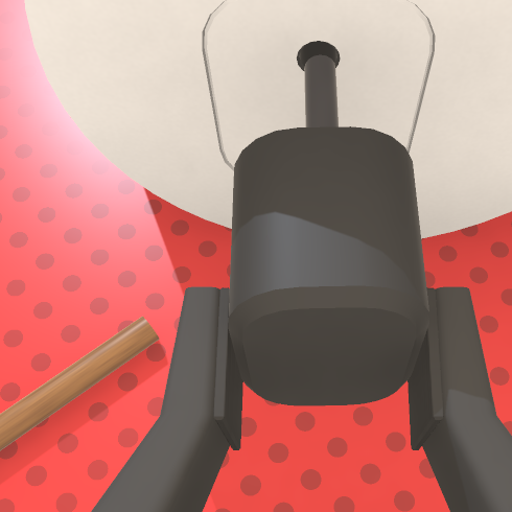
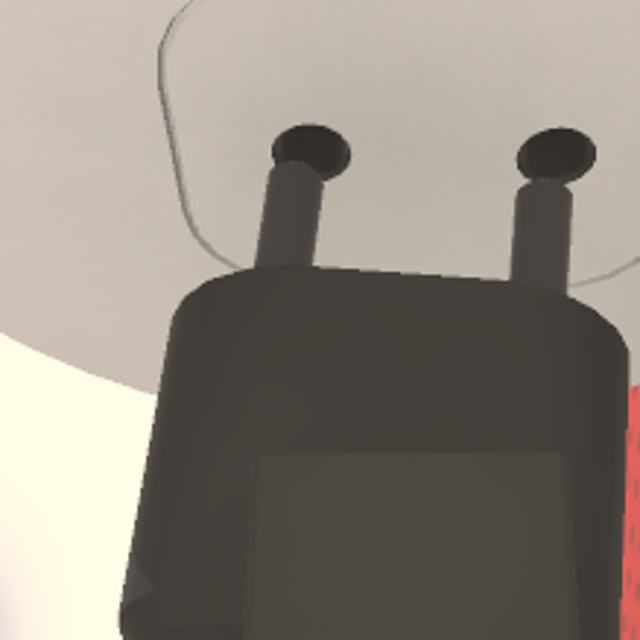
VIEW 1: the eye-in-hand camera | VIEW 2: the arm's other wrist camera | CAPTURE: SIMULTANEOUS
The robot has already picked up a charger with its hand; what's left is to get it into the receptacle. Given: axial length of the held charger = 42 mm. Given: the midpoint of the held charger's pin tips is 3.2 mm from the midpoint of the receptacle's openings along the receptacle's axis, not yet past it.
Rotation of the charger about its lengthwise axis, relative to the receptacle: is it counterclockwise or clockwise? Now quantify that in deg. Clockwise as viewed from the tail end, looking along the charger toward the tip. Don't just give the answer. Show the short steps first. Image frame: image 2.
Across its tip, its midline runs from (269, 175) to (571, 196)
Matched to the receptacle, that would run from (269, 172) to (571, 198)
So it's rolled about 1° counterclockwise
So: counterclockwise, 1°
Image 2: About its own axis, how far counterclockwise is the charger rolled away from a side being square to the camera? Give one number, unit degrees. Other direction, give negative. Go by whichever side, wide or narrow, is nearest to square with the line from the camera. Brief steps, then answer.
Across its tip, its midline runs from (269, 175) to (571, 196)
Square to the camera, that would run from (269, 169) to (570, 202)
So it's rolled about 3° counterclockwise
So: 3
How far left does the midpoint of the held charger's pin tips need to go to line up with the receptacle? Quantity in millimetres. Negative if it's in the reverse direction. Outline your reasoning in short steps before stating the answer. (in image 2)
Tip at (419, 185), receptacle at (433, 155)
Gap along the axis ≈ 3.2 mm
Pushed straight in, it lands at (419, 151)
Its miss has a component of 14.2 px left
Scale that way ≈ 12.93 px/mm
Offset = 14.2 / 12.93 = 1.1 mm
So: -1.1
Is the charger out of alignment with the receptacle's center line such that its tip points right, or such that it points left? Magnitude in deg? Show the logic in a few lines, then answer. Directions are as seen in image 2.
Tip at (419, 185)
20 mm back along its center line: (396, 410)
If it were straight, that would be at (420, 414)
The difference has a component of 24.6 px left
At about 14.03 px/mm, that's 24.6 / 14.03 = 1.8 mm
Its tail end leans asin(1.8 / 20) = 5° that way, so its tip points right
So: right, 5°
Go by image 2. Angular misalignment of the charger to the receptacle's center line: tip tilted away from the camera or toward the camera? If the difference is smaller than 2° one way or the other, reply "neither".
neither
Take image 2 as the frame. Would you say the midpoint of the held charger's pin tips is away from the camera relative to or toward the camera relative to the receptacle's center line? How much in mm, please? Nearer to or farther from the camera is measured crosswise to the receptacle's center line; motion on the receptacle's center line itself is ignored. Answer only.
toward, 0.5 mm
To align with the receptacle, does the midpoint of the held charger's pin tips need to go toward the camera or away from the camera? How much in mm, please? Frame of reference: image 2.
away, 0.5 mm
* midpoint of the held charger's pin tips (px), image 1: (319, 118)
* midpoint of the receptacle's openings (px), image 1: (316, 106)
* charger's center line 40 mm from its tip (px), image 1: (327, 352)
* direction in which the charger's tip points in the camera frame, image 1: [-0.02, -0.91, 0.41]
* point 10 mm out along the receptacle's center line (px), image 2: (434, 263)
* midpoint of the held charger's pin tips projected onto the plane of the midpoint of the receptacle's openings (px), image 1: (319, 101)
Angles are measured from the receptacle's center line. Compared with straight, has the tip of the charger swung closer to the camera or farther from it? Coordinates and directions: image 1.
farther
